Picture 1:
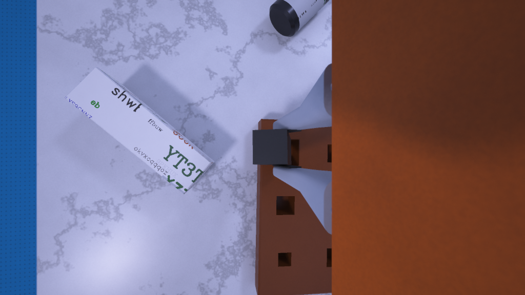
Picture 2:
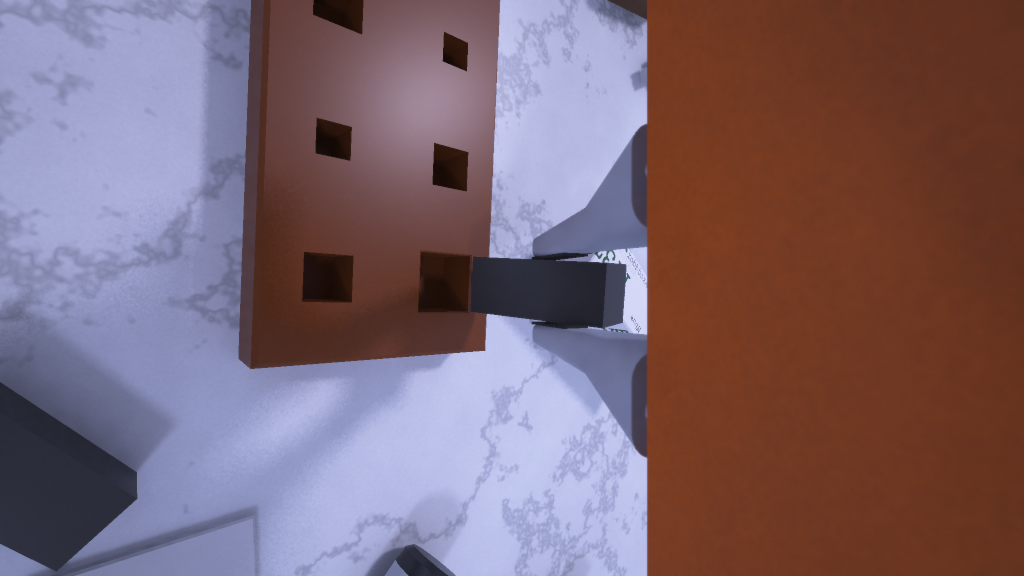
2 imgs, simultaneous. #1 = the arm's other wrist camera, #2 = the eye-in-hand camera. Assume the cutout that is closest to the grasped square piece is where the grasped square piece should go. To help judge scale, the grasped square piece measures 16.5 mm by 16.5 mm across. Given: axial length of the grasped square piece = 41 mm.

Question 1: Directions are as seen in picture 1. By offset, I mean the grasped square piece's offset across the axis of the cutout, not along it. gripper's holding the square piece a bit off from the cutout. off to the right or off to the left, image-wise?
to the left
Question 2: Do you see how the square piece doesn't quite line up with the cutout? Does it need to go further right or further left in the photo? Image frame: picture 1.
It needs to go further right.
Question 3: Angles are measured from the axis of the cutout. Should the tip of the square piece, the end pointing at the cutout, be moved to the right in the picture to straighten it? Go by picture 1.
No
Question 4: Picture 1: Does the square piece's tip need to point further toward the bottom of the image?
No
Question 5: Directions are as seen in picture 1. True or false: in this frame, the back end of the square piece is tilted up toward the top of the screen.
True
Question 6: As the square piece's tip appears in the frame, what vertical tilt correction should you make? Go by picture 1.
Tip tilted up
